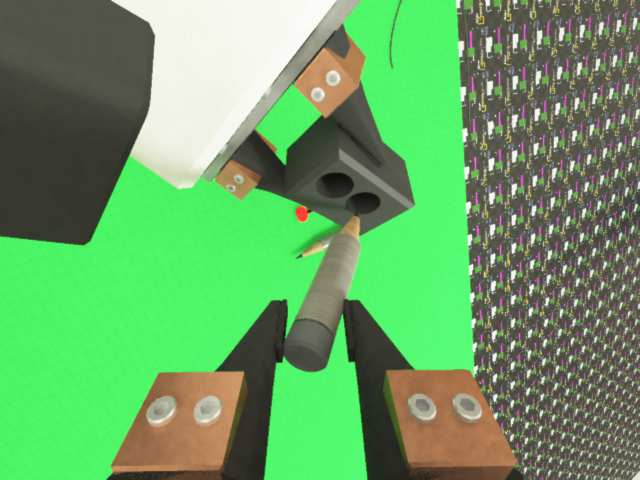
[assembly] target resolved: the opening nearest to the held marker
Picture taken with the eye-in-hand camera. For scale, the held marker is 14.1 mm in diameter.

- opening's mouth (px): x=362, y=203
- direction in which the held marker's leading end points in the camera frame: [0.28, -0.54, 0.79]

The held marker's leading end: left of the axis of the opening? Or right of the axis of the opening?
left

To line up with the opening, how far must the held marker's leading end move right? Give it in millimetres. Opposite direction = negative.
3
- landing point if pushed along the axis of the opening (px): x=357, y=210

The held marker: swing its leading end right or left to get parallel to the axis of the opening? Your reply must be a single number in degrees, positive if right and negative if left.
-12

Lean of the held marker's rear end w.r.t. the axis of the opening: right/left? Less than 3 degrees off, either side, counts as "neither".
left
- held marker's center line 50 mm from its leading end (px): x=335, y=272
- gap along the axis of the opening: 1 mm
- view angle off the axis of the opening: 51 degrees

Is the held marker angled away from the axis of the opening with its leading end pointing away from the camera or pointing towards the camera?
away
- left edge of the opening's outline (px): x=345, y=206
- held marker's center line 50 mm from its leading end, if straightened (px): x=367, y=304

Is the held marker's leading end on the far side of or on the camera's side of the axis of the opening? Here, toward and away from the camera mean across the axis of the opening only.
far side

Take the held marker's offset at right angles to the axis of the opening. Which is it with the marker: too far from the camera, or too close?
Too far from the camera, 5 mm.
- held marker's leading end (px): x=358, y=212
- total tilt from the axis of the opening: 28 degrees
